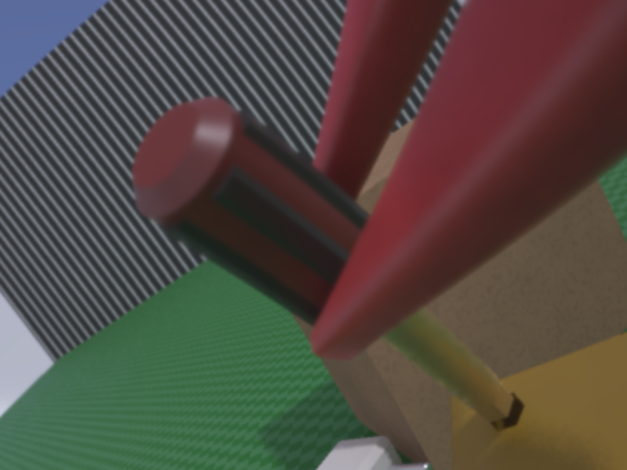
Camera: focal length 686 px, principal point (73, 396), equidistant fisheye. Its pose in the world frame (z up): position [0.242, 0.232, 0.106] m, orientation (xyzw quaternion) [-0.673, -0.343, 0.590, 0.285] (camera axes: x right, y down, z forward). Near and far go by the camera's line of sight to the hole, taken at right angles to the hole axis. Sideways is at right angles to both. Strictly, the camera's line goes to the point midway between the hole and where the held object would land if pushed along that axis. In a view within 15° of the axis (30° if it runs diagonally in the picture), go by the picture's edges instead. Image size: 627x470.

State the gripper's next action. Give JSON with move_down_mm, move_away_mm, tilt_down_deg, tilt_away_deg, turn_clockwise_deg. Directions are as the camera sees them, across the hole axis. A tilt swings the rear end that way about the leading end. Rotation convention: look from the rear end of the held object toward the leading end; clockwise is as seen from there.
{"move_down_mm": -0.5, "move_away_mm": -0.8, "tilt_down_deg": -4, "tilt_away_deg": 8, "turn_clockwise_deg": 0}
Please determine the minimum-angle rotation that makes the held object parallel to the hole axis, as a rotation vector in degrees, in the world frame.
[-6, -6, 0]
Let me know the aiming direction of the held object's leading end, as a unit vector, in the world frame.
[-0.39, 0.44, -0.81]
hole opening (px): (505, 411)
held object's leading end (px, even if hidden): (496, 404)
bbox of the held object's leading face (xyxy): [481, 388, 511, 420]
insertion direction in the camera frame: [0.79, 0.46, 0.41]
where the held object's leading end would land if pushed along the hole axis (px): (502, 411)
